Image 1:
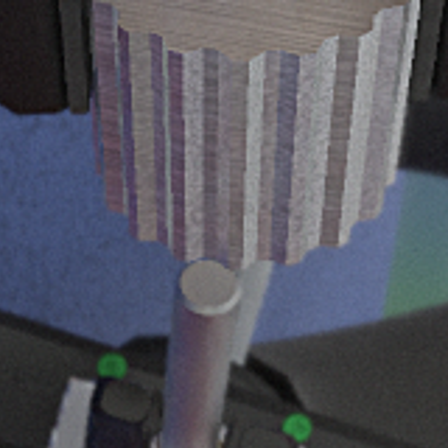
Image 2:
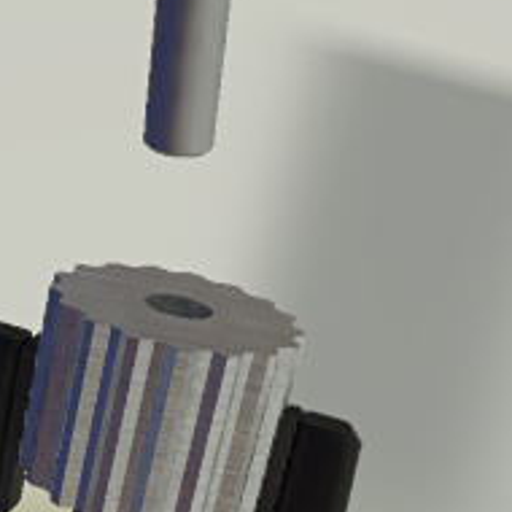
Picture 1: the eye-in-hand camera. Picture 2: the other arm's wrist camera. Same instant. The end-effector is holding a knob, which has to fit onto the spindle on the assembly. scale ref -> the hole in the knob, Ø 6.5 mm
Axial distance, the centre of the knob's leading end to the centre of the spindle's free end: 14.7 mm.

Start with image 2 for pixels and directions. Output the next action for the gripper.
Swing the knob's rear end 6.1° to the right and 6.4° away from the viewer, pivoting on its leading end. Shift the knob 2 mm to the left. Then push it straight on.
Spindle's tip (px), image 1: (208,283)
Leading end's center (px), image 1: (244,164)
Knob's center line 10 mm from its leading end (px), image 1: (248,53)
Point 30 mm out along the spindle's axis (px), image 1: (245,4)
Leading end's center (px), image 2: (178,306)
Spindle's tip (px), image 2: (177,148)
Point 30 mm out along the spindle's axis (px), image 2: (145,445)
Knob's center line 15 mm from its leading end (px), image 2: (145,451)
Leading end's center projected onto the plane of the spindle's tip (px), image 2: (195,151)
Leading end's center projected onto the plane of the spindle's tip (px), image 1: (227,283)
